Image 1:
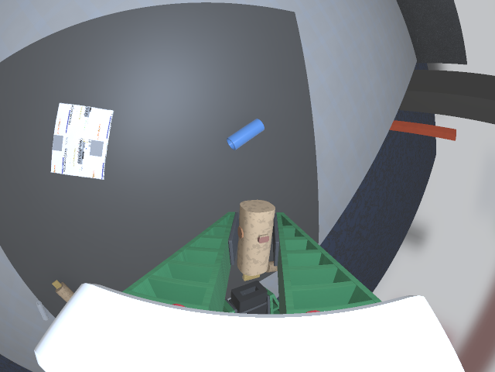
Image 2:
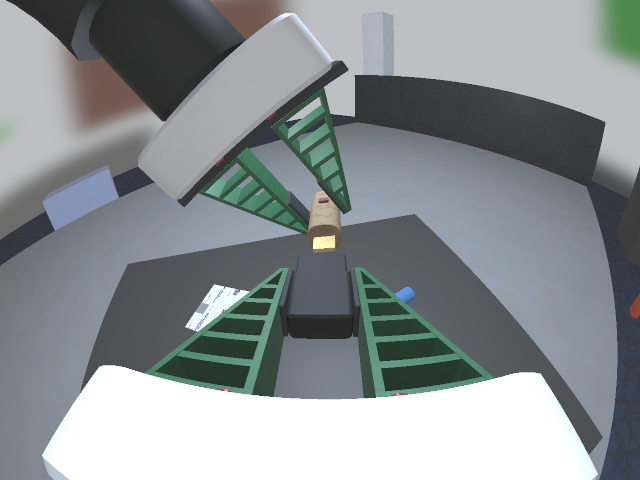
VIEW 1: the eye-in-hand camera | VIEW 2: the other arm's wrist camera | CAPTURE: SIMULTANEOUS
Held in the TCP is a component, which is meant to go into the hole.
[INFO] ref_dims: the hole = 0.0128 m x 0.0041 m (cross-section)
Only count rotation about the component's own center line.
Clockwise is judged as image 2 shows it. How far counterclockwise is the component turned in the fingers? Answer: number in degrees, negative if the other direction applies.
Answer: -29
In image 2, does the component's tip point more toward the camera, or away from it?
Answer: toward
